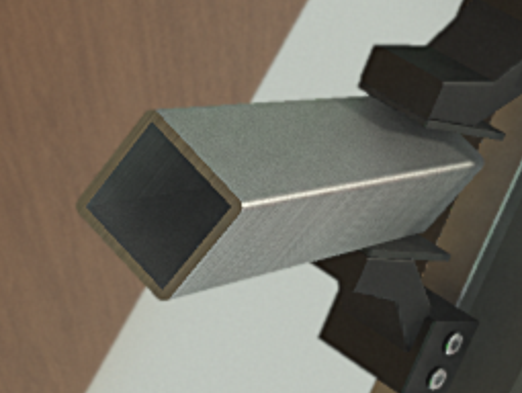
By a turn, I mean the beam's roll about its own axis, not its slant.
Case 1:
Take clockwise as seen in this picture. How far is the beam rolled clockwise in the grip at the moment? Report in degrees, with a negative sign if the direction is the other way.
19
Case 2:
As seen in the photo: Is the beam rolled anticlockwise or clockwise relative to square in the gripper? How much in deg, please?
19 degrees clockwise
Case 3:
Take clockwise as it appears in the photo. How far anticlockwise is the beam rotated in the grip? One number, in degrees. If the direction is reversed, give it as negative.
-19
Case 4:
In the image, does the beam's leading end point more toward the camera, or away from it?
toward
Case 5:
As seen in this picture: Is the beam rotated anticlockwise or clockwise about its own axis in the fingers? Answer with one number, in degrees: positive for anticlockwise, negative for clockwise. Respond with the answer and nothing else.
-19
